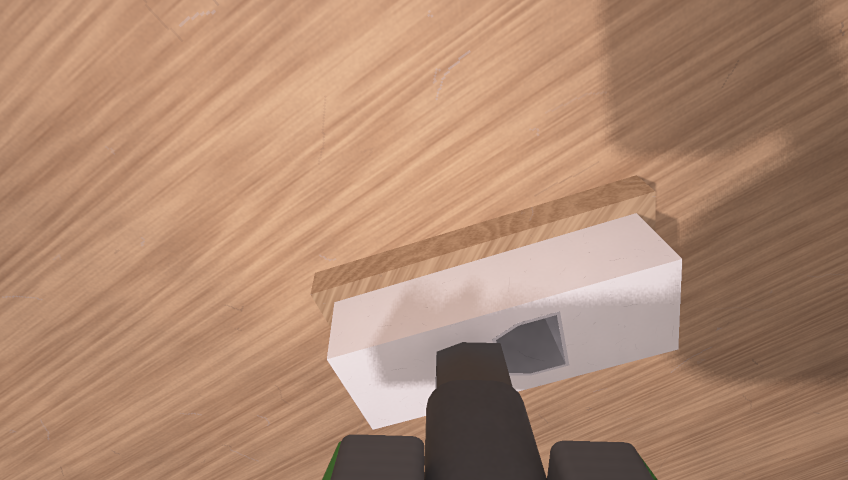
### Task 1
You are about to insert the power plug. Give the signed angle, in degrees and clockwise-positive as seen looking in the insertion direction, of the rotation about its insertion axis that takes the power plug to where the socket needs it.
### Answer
-18°

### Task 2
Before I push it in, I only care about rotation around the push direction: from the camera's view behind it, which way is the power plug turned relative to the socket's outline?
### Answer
Clockwise

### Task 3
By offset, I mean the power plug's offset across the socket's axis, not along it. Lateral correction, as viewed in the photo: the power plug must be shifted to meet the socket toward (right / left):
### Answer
Right

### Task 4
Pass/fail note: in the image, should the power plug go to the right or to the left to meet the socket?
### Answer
To the right

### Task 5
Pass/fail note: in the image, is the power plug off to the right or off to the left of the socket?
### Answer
Off to the left

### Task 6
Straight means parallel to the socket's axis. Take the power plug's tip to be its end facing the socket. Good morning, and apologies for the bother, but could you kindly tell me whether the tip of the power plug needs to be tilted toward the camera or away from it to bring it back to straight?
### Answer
Toward
